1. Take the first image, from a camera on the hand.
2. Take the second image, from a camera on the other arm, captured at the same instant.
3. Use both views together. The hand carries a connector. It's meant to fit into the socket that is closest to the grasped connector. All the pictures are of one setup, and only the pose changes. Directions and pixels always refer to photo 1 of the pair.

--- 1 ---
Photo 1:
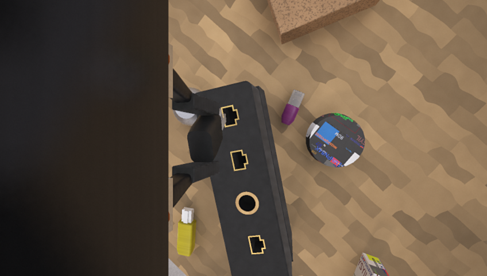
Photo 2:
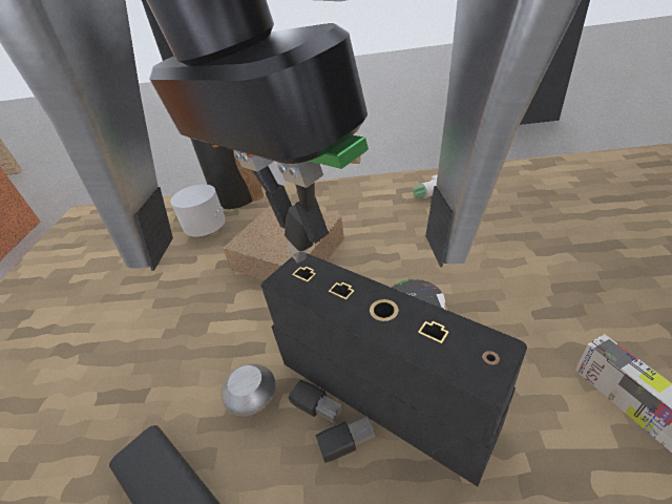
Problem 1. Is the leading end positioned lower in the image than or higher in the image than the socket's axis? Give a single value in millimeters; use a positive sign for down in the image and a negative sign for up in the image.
0.1
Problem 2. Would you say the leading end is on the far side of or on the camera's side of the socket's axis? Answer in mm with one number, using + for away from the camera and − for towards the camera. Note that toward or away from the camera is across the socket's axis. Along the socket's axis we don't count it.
2.6
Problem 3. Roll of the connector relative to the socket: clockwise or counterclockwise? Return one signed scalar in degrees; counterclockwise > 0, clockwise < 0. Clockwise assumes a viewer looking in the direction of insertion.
-12

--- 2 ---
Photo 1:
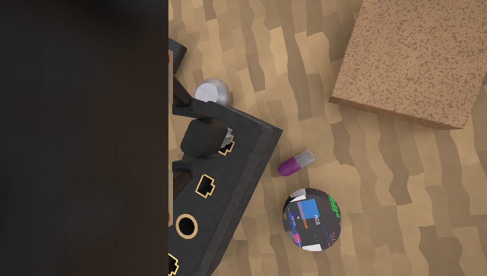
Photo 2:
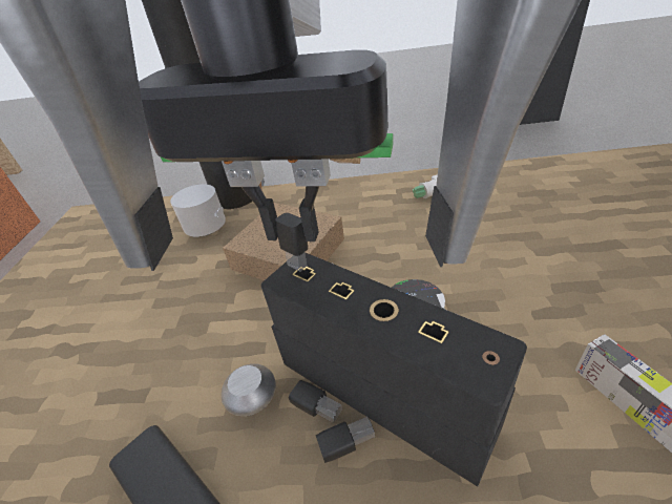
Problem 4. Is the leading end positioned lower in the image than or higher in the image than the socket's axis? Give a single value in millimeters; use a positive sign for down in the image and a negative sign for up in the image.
-4.2
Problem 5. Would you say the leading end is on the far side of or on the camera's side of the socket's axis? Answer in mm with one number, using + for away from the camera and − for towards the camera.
-2.3
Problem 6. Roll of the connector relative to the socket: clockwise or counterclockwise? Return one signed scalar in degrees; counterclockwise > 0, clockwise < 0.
-2

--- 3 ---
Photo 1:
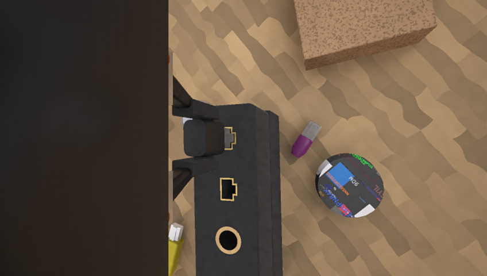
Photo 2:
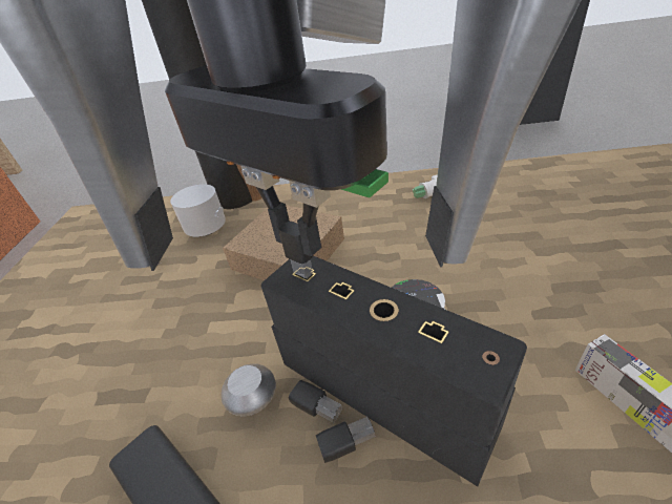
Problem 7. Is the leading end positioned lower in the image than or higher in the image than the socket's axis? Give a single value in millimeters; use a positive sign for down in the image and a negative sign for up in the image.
-0.2
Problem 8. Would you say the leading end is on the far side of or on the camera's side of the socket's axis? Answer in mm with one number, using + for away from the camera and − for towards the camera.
0.0
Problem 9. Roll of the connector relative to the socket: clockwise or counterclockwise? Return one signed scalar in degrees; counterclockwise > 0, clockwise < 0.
0

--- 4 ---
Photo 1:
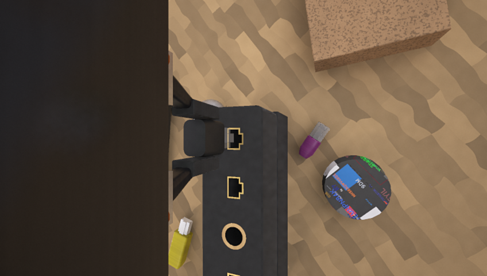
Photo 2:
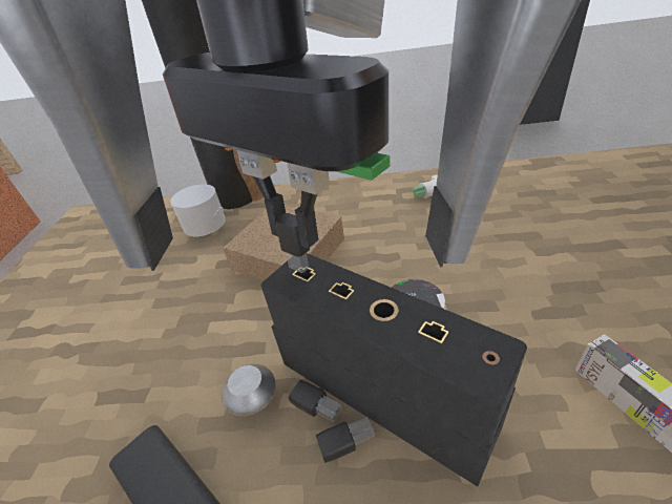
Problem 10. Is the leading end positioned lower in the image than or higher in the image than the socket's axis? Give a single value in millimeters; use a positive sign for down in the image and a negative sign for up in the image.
-0.6
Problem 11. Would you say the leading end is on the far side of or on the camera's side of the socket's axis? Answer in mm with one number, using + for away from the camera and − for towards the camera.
2.4
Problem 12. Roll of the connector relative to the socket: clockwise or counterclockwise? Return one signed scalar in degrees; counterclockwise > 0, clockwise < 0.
0
